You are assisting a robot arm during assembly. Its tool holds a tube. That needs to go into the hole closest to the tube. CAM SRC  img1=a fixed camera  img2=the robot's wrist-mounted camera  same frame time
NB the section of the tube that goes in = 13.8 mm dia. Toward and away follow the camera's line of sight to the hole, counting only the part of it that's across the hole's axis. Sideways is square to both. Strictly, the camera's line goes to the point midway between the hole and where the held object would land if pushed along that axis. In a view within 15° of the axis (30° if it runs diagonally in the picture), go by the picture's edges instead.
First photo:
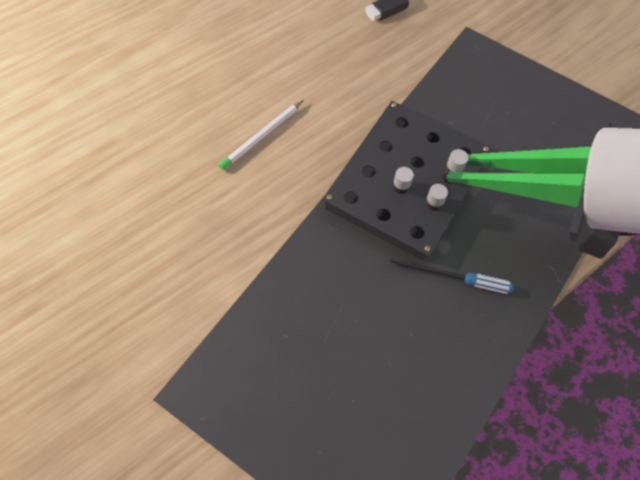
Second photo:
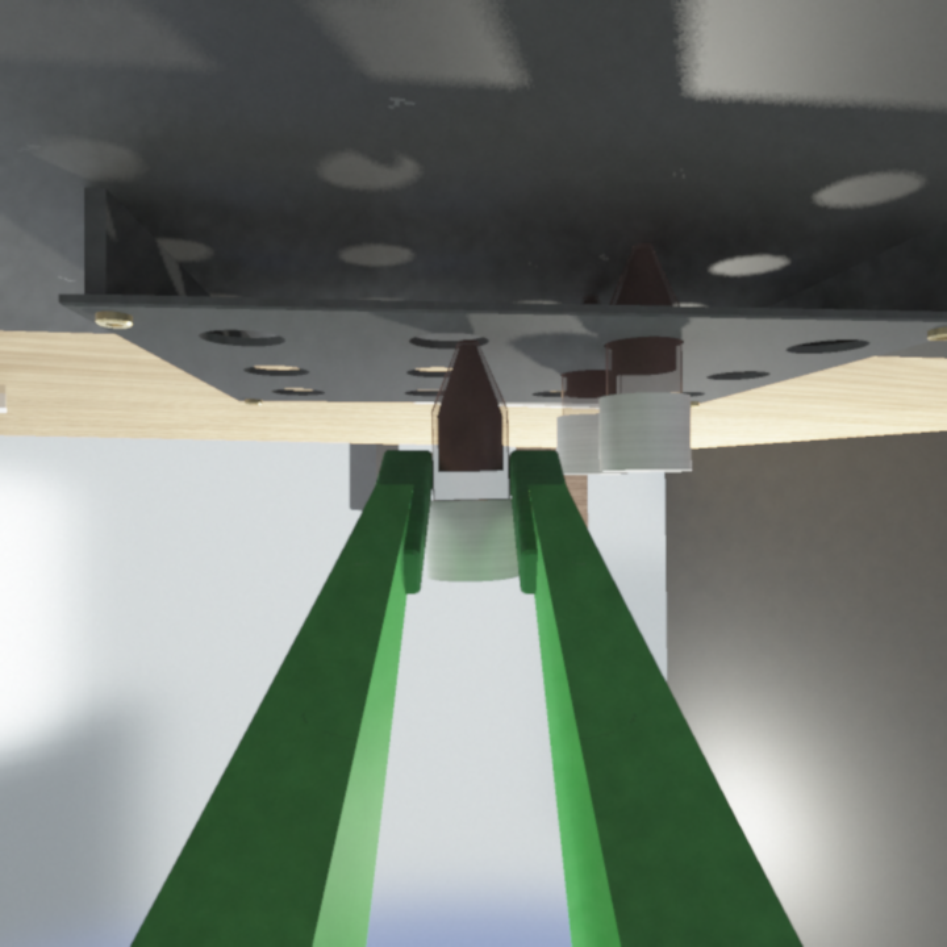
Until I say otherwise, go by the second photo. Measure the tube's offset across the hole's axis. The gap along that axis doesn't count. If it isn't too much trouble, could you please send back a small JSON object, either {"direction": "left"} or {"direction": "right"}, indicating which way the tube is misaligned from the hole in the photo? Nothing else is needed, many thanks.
{"direction": "right"}

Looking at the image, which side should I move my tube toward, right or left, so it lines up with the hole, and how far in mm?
Left, 3.4 mm
